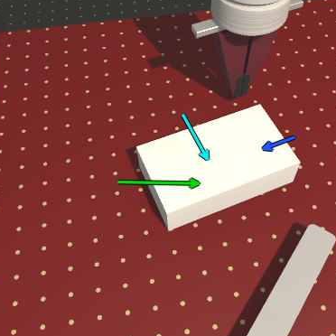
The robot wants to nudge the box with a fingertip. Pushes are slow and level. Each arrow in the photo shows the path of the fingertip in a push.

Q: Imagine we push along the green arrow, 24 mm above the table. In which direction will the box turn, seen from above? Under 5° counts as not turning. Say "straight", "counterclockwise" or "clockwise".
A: counterclockwise
